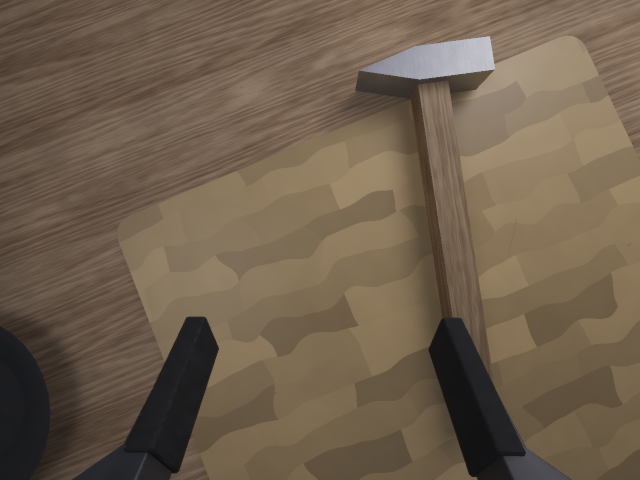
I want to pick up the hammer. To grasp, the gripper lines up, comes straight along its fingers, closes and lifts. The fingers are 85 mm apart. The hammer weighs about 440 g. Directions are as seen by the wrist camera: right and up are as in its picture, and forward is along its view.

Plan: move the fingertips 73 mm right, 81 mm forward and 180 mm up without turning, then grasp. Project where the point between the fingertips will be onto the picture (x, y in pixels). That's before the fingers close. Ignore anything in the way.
(428, 28)

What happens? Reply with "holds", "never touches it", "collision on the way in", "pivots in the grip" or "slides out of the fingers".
never touches it
